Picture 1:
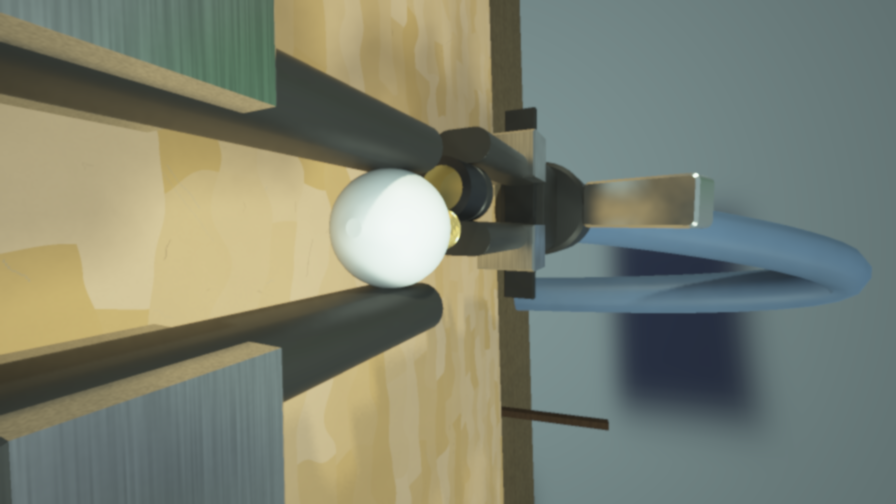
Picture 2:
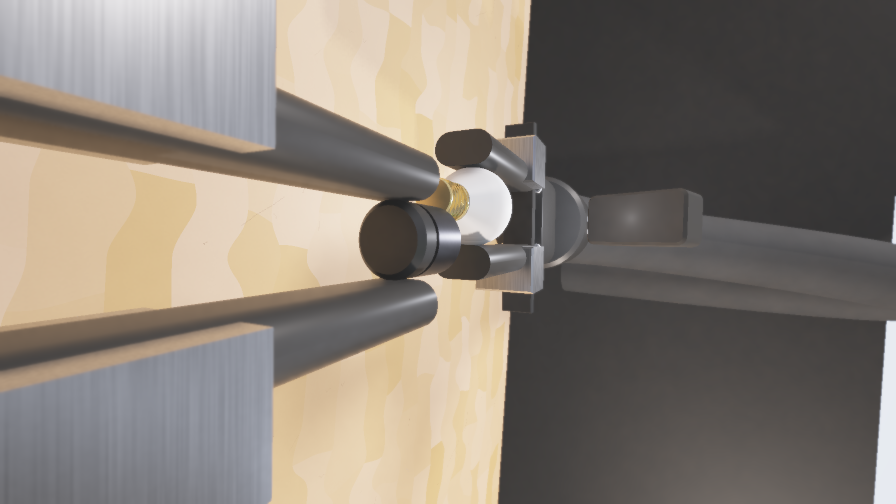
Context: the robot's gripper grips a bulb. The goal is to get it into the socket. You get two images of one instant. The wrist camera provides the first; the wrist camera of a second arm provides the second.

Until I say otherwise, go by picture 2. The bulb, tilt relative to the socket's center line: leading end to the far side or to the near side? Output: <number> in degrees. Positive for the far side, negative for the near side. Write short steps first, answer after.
Leading end at (432,197)
30 mm back along its center line: (470,206)
If it were straight, that would be at (468,205)
The difference has a component of 2.2 px to the near side
At about 2.35 px/mm, that's 2.2 / 2.35 = 0.9 mm
Its tail end leans asin(0.9 / 30) = 2° that way, so its leading end points to the far side
So: 2

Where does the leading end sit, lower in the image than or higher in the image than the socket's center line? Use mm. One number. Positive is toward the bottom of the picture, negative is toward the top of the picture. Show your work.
Leading end at (432,197), socket at (429,240)
Gap along the axis ≈ 0.4 mm
Pushed straight in, it lands at (432,197)
Its miss has a component of 42.9 px toward the top of the picture
Scale that way ≈ 3.11 px/mm
Offset = 42.9 / 3.11 = 13.8 mm
So: -13.8
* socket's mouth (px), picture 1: (441,188)
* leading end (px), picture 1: (442,229)
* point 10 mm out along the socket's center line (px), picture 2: (443,240)
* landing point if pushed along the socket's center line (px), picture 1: (443,229)
